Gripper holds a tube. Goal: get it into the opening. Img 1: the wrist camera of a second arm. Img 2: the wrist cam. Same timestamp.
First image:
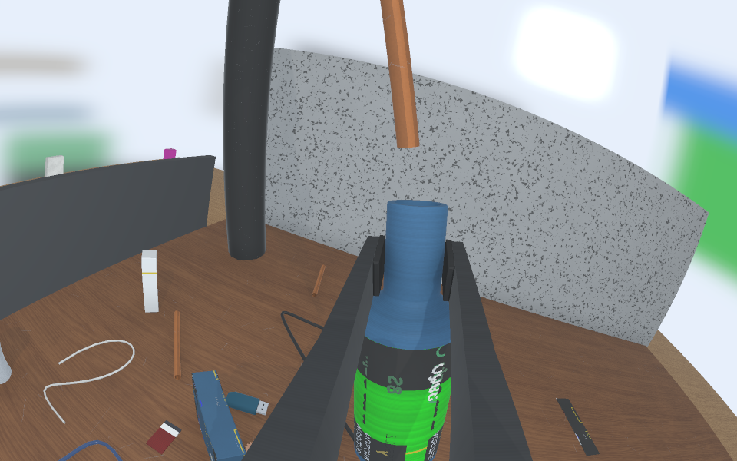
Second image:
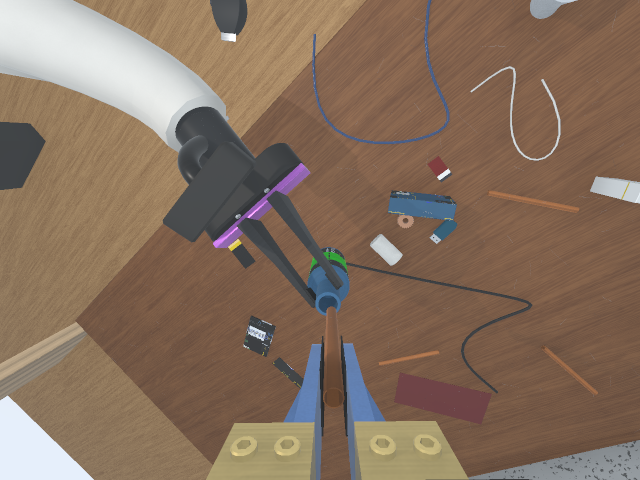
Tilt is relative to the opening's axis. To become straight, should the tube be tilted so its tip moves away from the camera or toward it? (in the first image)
It should be tilted so its tip moves toward the camera.
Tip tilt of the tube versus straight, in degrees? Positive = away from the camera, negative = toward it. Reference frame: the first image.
+8°
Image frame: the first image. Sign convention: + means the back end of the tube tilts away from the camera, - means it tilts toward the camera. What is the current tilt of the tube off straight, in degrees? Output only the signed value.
-8
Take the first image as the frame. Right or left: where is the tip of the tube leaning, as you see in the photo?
right
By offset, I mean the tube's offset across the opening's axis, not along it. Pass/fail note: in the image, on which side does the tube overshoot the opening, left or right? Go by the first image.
Left
